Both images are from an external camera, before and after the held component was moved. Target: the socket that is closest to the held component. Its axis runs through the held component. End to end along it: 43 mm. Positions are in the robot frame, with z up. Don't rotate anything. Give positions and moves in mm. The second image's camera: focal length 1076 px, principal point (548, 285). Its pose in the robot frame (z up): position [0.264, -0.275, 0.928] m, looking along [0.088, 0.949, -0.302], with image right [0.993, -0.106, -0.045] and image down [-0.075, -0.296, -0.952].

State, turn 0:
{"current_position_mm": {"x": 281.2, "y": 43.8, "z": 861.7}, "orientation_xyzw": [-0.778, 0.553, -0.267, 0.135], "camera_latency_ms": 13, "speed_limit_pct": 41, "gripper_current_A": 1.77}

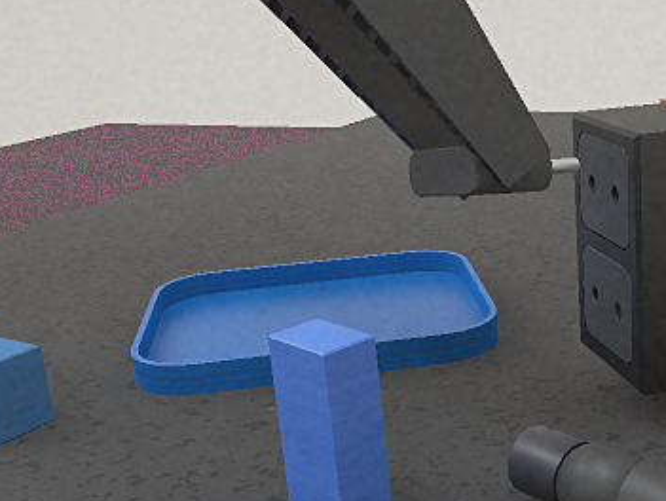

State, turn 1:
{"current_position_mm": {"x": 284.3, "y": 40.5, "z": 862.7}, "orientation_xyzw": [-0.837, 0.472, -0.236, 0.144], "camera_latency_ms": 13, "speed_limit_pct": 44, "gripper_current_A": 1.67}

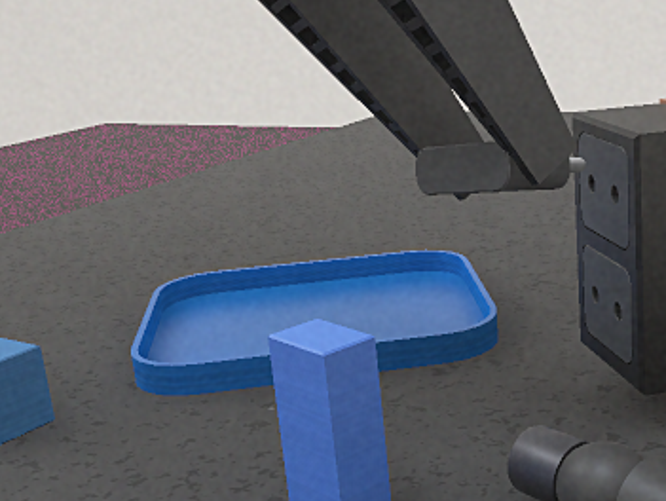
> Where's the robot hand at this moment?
{"x": 284.3, "y": 40.5, "z": 862.7}
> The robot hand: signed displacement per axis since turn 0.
{"x": 3.1, "y": -3.3, "z": 1.0}
